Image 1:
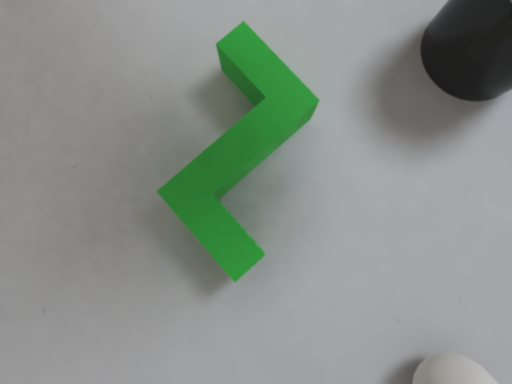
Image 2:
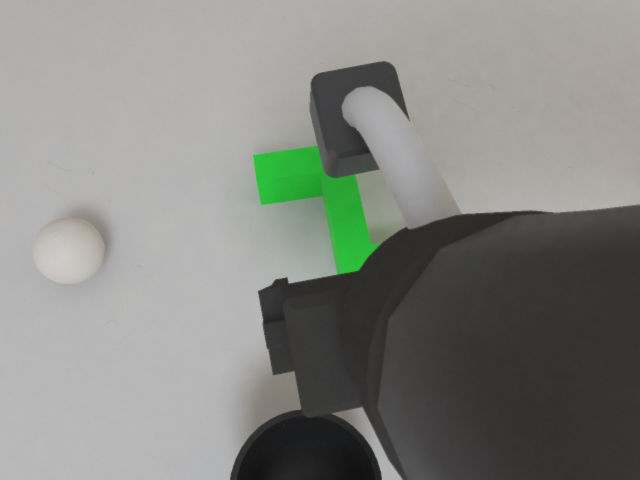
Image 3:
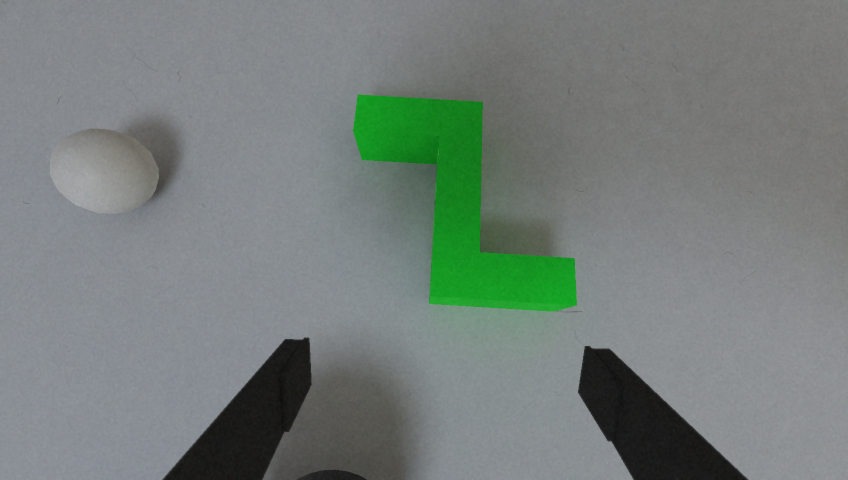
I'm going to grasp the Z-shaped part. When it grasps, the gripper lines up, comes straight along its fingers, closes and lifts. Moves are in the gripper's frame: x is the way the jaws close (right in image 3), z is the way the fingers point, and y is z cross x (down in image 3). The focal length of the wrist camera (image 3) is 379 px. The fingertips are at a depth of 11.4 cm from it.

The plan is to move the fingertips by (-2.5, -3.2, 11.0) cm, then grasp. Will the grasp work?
No.

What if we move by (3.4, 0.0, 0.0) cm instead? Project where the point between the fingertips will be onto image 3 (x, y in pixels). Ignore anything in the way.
(558, 368)

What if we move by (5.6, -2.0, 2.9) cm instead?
(598, 276)

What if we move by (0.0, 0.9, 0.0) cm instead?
(444, 392)

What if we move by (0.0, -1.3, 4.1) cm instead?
(442, 276)
